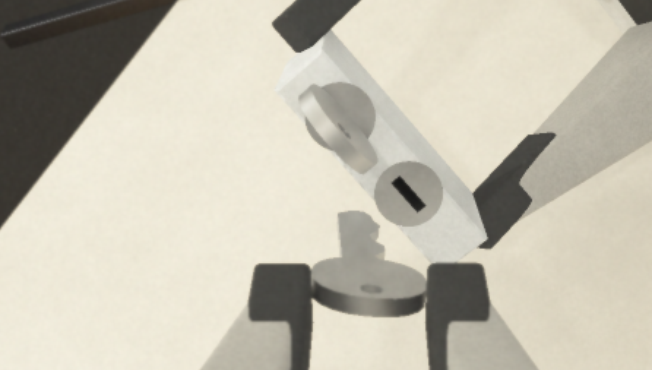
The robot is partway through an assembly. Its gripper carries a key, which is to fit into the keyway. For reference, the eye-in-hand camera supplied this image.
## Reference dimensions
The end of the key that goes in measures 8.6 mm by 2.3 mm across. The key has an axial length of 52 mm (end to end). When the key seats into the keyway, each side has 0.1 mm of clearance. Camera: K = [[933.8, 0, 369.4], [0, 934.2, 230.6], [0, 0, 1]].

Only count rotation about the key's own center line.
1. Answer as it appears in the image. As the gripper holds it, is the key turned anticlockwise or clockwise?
clockwise
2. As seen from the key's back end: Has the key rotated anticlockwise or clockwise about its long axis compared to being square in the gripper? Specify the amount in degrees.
clockwise, 6°
